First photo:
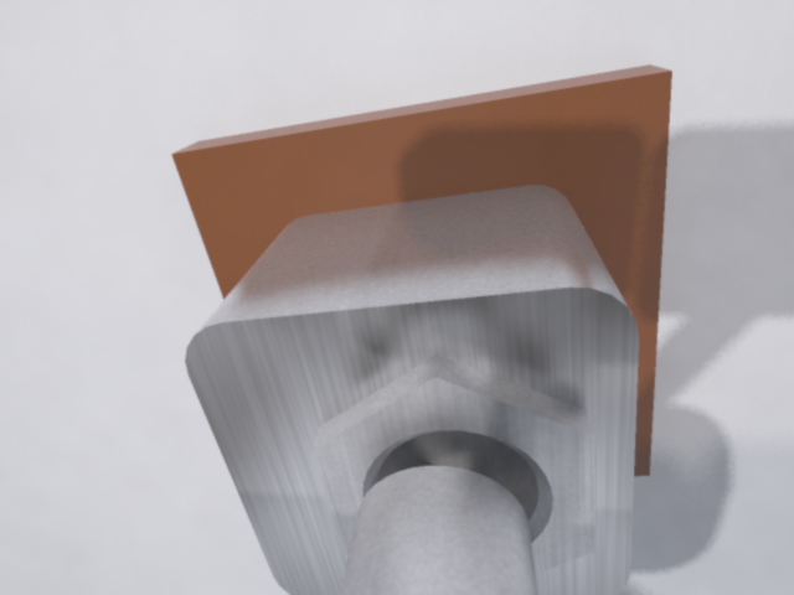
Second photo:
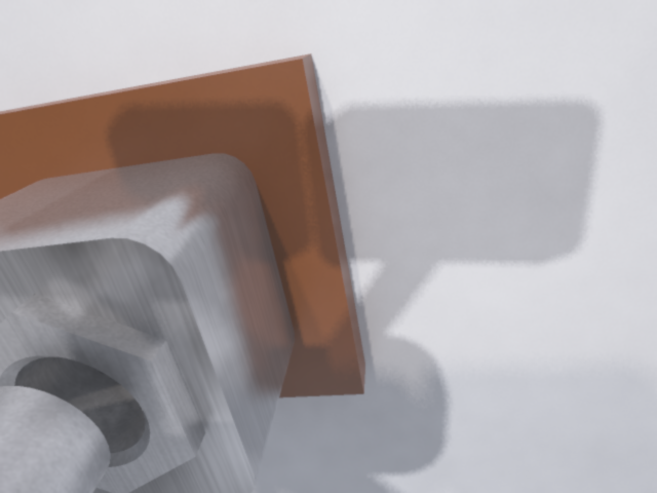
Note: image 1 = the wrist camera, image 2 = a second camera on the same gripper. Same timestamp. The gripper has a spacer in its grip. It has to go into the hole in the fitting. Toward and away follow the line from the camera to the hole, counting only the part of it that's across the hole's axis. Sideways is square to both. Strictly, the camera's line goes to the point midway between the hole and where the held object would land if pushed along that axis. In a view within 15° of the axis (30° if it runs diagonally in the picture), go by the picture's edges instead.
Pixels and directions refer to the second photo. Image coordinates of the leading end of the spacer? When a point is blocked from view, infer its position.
(41, 439)

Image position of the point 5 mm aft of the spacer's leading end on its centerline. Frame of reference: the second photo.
(22, 462)

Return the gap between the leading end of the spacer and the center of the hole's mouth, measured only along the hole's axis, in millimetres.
6.6 mm

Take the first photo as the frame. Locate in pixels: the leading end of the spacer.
(441, 529)

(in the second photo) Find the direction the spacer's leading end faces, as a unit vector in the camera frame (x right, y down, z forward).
[0.11, -0.46, 0.88]

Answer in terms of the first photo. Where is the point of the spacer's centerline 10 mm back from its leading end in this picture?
(439, 588)

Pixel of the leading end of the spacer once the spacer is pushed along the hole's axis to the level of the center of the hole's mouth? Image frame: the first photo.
(443, 497)

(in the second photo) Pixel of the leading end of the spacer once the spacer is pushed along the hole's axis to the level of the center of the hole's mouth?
(63, 412)

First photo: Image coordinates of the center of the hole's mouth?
(455, 502)

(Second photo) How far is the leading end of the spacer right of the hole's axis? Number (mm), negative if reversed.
-2.2

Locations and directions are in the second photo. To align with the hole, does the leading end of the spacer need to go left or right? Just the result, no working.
right

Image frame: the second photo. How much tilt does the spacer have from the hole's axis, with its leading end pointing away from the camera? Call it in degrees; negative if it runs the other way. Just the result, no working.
1

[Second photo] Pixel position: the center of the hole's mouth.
(74, 416)
